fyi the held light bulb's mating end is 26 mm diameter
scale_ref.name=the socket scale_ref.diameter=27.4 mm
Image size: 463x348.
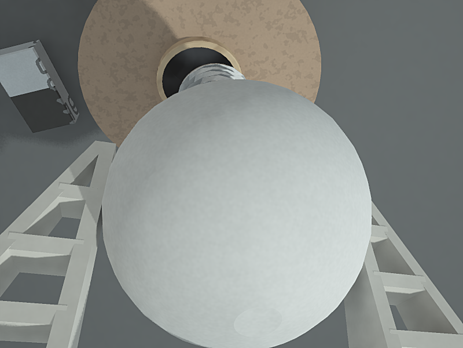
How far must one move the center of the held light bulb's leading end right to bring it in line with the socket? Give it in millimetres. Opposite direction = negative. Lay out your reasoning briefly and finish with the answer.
Leading end at (214, 98), socket at (199, 83)
Gap along the axis ≈ 12.1 mm
Pushed straight in, it lands at (213, 82)
Its miss has a component of 13.1 px right
Scale that way ≈ 2.73 px/mm
Offset = 13.1 / 2.73 = 4.8 mm
Answer: -4.8
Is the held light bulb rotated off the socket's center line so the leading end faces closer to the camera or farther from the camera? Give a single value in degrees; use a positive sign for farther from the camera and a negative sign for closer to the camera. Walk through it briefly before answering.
Leading end at (214, 98)
50 mm back along its center line: (231, 185)
If it were straight, that would be at (224, 195)
The difference has a component of 9.5 px closer to the camera
At about 3.09 px/mm, that's 9.5 / 3.09 = 3.1 mm
Its back end leans asin(3.1 / 50) = 4° that way, so its leading end points farther from the camera
Answer: 4
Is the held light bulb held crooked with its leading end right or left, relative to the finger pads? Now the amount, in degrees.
Left, 2°
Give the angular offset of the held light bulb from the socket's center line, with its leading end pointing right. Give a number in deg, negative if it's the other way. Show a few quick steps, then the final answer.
Leading end at (214, 98)
50 mm back along its center line: (231, 185)
If it were straight, that would be at (224, 195)
The difference has a component of 7.8 px right
At about 4.11 px/mm, that's 7.8 / 4.11 = 1.9 mm
Its back end leans asin(1.9 / 50) = 2° that way, so its leading end points left
Answer: -2
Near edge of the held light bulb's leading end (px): (212, 64)
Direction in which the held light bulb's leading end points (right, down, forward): [-0.12, -0.57, 0.81]
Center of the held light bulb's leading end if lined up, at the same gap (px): (200, 99)
